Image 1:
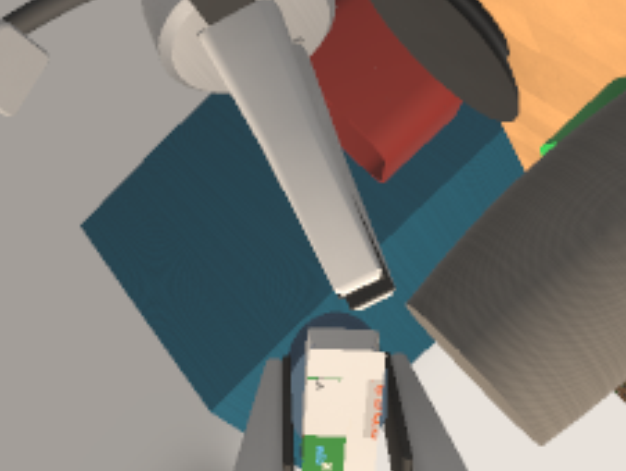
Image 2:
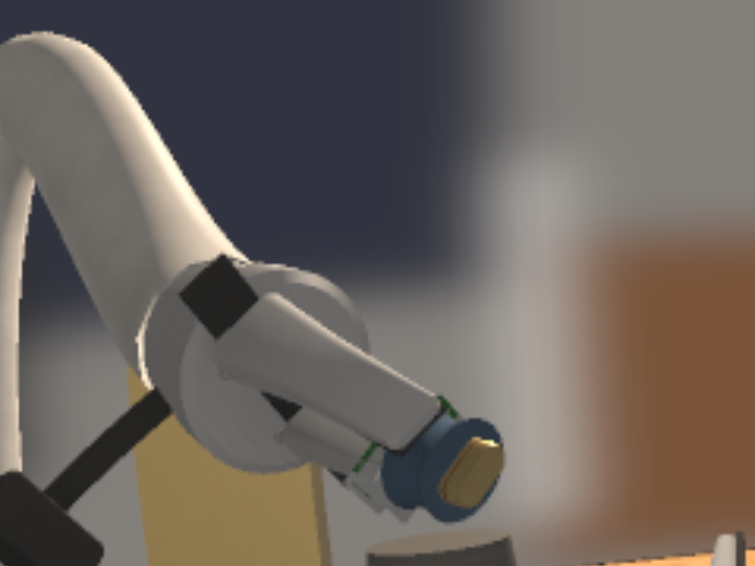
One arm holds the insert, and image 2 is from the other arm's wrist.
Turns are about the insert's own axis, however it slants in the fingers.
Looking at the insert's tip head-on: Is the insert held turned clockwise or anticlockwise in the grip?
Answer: Anticlockwise

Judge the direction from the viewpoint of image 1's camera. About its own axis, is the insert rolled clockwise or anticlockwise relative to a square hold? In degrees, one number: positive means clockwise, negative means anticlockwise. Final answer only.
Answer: 5.0
